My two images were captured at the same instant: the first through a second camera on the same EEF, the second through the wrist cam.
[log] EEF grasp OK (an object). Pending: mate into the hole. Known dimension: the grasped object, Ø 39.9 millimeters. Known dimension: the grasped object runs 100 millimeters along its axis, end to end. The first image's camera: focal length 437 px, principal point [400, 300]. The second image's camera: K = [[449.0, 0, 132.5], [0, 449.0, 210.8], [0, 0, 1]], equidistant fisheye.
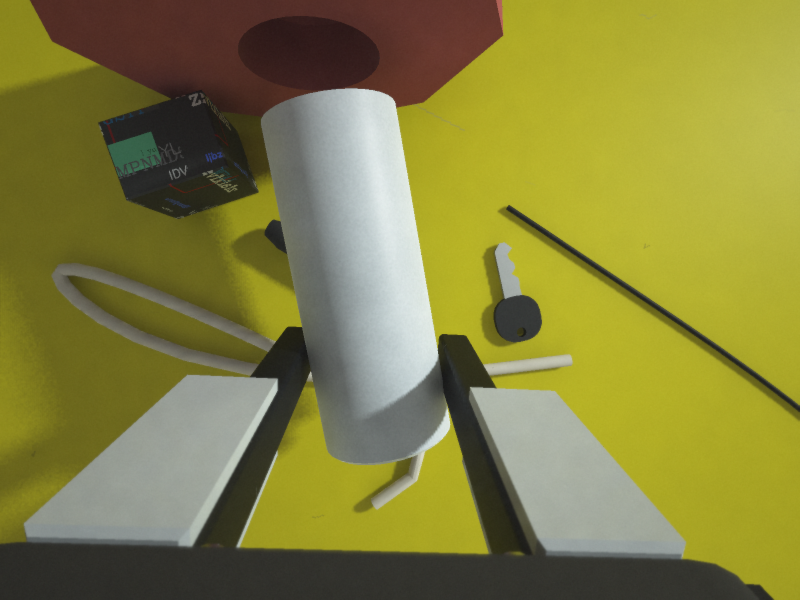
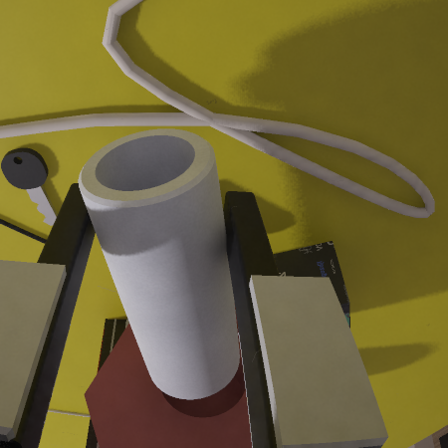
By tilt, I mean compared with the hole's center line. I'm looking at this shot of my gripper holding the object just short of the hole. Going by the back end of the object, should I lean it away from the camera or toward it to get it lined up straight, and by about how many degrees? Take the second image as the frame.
Toward the camera, 4°
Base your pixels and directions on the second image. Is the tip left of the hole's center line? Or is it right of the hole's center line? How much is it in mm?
5 mm left
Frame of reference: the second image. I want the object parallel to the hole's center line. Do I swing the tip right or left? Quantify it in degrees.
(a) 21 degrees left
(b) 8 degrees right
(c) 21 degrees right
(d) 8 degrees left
d
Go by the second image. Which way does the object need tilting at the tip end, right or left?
Left
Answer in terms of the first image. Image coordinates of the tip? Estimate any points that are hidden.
[329, 116]
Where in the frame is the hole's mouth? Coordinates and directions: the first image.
[311, 59]
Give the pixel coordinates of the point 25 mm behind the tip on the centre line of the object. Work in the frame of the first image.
[345, 200]
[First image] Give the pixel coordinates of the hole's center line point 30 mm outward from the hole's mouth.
[316, 161]
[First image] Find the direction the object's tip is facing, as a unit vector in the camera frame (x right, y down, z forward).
[-0.17, -0.98, -0.10]
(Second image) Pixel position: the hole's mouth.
[203, 377]
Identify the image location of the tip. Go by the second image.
[193, 359]
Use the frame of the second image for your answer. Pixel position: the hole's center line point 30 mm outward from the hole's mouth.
[205, 344]
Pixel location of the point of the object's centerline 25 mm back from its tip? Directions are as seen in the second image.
[185, 324]
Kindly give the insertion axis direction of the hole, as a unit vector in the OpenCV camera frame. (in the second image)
[0.10, 0.74, 0.66]
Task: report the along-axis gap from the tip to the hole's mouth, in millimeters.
17
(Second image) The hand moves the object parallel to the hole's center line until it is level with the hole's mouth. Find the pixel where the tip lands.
[193, 376]
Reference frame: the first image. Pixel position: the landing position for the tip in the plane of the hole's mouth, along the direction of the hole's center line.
[326, 59]
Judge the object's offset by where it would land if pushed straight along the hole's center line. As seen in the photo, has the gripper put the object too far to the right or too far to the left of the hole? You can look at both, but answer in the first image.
It has put it too far to the right.
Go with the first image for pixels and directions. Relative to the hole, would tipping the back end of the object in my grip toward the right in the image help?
No
